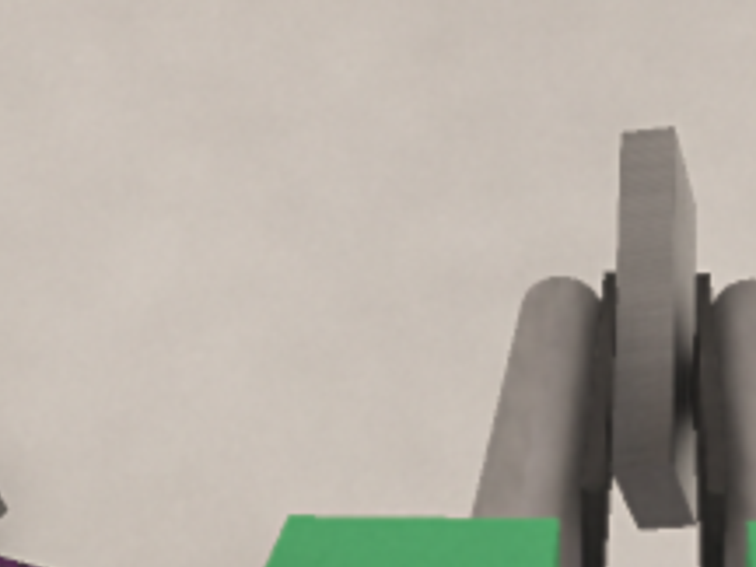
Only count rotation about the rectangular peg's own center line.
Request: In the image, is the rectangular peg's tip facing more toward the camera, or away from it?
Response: Away
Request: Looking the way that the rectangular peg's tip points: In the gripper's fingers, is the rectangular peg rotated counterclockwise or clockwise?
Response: Counterclockwise
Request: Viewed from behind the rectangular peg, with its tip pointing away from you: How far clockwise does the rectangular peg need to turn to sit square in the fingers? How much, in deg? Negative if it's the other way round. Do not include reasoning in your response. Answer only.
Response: 11
